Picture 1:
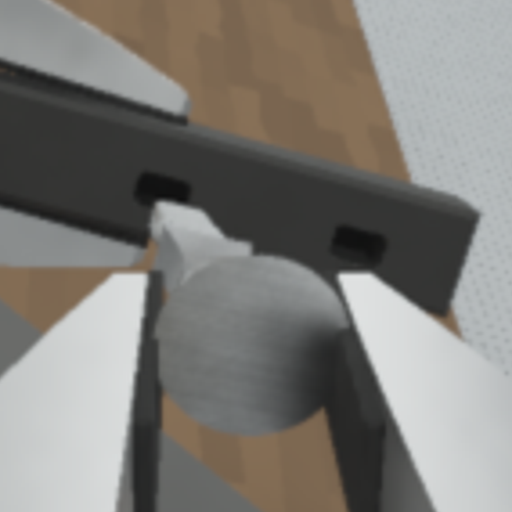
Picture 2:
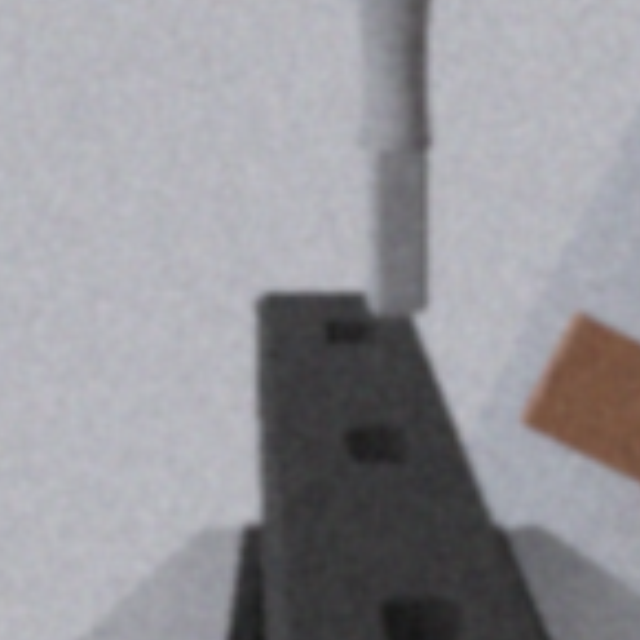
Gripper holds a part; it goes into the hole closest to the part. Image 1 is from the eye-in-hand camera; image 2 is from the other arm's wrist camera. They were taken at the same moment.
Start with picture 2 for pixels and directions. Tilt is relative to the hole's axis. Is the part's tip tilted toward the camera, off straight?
Yes.

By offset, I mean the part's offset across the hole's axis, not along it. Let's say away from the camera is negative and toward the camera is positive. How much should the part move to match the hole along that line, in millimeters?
+3.2 mm

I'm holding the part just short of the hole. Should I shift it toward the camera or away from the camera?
I should shift it toward the camera.

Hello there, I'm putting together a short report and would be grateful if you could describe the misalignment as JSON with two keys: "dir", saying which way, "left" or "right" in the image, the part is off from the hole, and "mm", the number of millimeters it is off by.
{"dir": "right", "mm": 1.2}

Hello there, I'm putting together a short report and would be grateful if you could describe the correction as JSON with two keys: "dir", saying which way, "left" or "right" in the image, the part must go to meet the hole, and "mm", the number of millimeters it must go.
{"dir": "left", "mm": 1.2}

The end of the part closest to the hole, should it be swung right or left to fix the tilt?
It should be swung left.
